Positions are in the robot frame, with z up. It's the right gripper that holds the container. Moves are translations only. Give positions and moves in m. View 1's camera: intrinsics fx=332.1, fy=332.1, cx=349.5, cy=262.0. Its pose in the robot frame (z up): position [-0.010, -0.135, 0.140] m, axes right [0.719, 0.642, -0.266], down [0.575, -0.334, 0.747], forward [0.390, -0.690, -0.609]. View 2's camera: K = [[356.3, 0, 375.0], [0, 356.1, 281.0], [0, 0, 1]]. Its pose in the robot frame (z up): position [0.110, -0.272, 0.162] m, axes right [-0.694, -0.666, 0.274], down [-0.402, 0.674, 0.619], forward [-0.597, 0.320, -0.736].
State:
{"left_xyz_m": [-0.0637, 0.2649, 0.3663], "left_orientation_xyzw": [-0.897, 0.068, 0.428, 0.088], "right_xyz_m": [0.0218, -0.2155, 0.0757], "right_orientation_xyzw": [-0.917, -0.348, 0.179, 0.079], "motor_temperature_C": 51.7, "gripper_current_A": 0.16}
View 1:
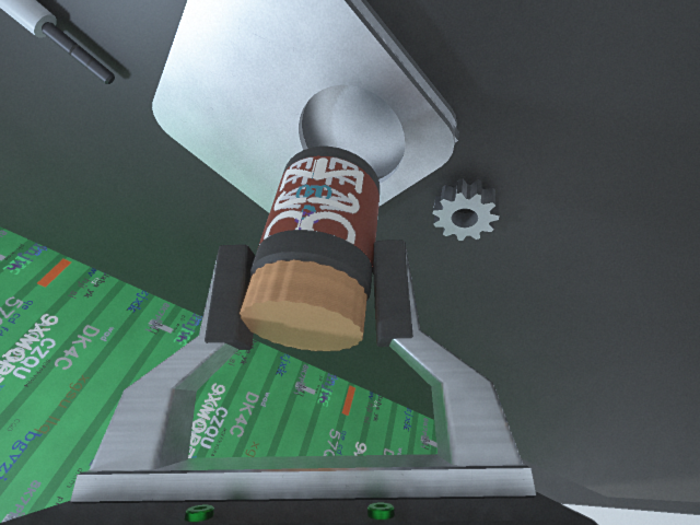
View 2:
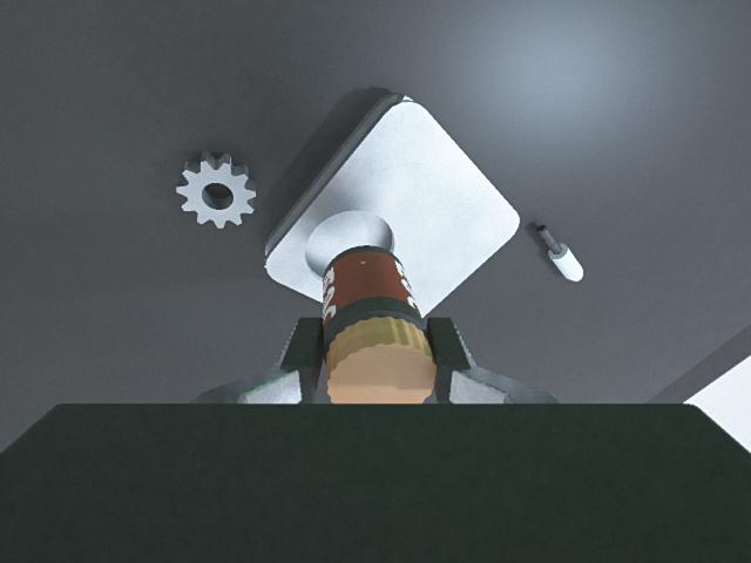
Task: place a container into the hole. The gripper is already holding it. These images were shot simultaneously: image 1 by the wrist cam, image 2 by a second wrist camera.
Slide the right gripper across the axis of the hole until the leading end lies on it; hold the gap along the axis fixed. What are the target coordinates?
[0.0202, -0.2137, 0.0757]
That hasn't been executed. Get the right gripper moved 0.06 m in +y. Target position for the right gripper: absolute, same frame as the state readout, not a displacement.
[0.0218, -0.1555, 0.0757]
